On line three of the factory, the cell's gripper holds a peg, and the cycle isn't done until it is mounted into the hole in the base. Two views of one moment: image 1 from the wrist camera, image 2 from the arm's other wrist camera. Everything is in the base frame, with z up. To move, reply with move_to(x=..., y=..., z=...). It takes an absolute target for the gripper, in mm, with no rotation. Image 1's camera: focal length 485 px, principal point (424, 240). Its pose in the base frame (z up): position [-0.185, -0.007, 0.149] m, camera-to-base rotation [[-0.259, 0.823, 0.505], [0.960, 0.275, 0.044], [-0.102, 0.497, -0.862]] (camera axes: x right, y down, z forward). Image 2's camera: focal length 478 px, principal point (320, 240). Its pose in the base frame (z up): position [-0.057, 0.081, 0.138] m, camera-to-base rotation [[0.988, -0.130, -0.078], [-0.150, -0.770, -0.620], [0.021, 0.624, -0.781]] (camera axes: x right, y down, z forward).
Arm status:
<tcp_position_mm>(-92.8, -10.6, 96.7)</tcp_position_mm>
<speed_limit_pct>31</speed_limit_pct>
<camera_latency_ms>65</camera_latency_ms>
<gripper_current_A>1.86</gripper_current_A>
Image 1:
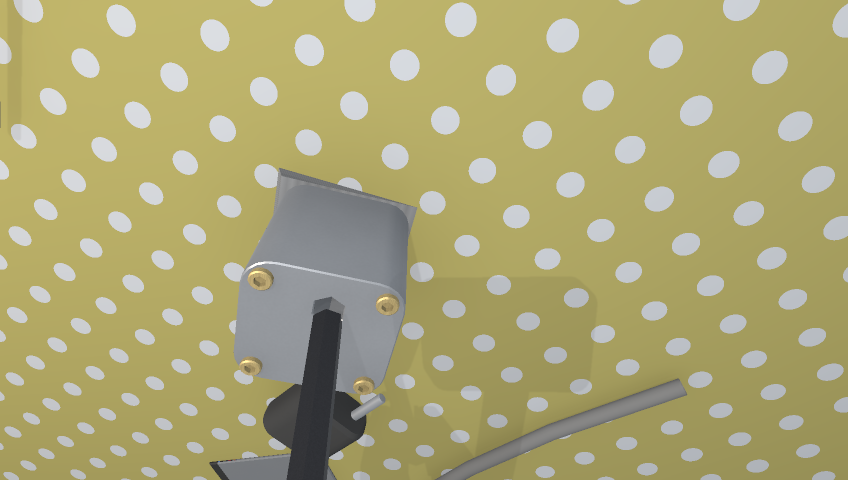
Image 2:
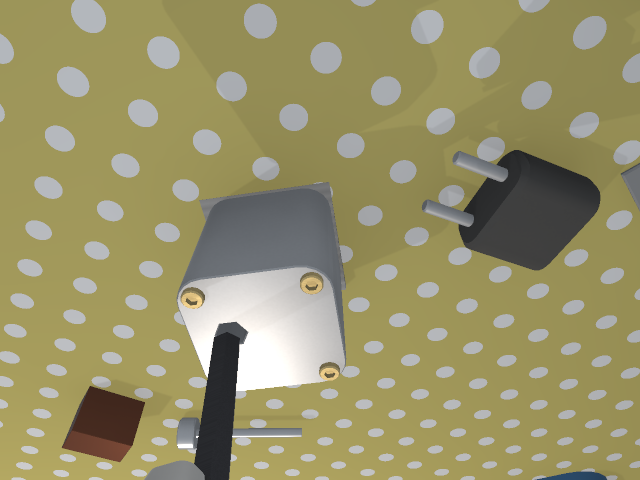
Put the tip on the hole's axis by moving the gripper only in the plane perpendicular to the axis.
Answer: move_to(x=-92.2, y=-11.0, z=96.7)
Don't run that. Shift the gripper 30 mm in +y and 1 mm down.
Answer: move_to(x=-92.8, y=19.4, z=95.7)
